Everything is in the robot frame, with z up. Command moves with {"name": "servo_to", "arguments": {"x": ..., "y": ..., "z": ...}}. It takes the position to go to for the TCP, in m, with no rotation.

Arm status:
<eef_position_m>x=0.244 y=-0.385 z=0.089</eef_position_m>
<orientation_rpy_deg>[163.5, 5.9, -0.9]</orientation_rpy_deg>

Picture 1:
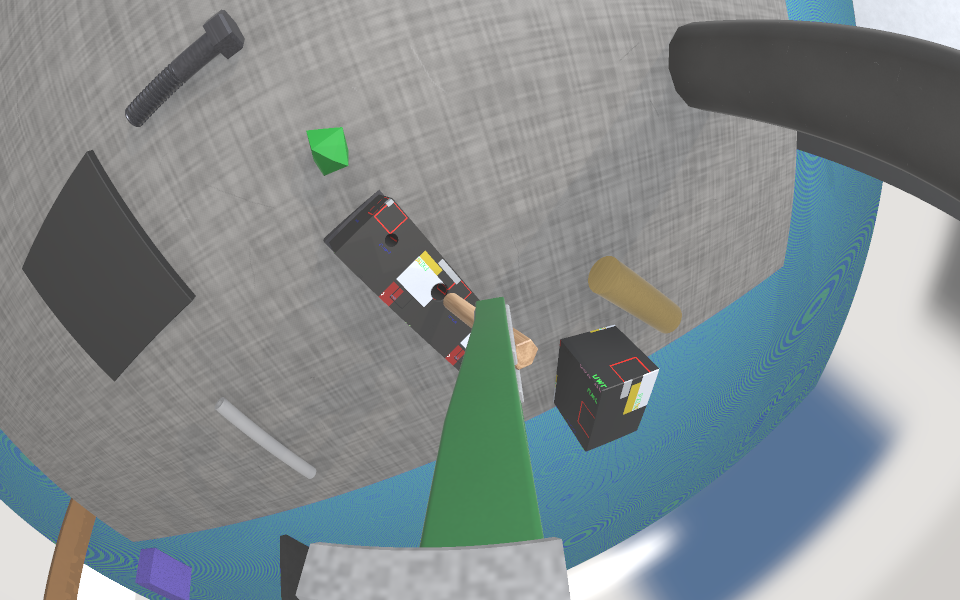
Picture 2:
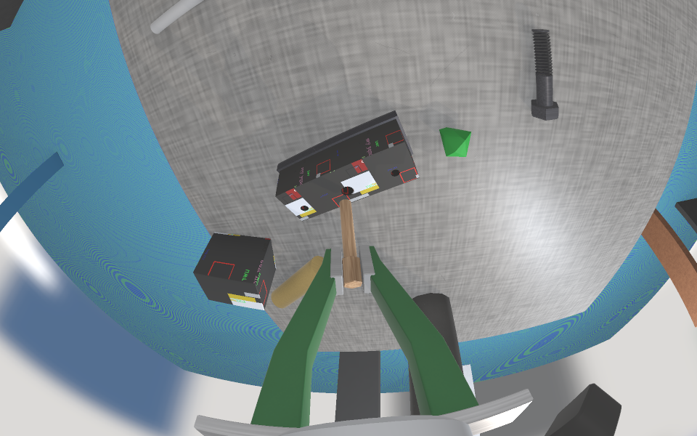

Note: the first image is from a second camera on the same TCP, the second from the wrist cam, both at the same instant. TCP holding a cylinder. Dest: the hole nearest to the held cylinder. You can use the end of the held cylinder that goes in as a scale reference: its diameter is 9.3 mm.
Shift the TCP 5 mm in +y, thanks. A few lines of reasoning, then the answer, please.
Now at x=0.244 y=-0.385 z=0.089
Move by x=0.000 y=0.005 z=0.000
x: 0.244 + 0.000 = 0.244
y: -0.385 + 0.005 = -0.380
z: 0.089 + 0.000 = 0.089
Answer: {"name": "servo_to", "arguments": {"x": 0.244, "y": -0.380, "z": 0.089}}
